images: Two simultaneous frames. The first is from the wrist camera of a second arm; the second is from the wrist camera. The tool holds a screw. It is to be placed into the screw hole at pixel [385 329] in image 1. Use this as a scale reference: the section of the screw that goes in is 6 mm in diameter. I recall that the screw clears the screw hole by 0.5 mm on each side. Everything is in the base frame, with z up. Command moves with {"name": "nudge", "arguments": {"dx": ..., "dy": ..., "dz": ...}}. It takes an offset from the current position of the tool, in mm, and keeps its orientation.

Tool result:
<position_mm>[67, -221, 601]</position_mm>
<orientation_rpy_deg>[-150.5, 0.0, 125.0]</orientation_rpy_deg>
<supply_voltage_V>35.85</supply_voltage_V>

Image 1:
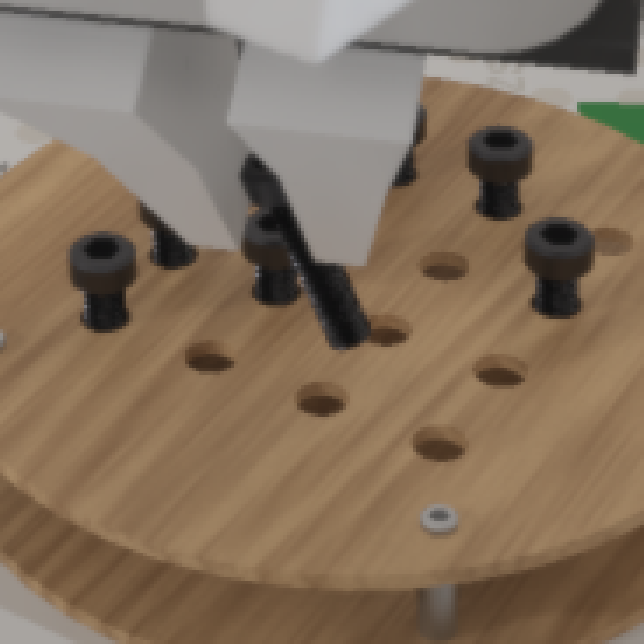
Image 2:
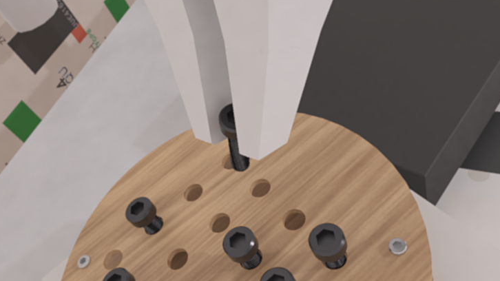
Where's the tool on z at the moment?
601

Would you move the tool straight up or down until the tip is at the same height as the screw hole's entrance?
{"name": "nudge", "arguments": {"dx": 0, "dy": 0, "dz": -11}}
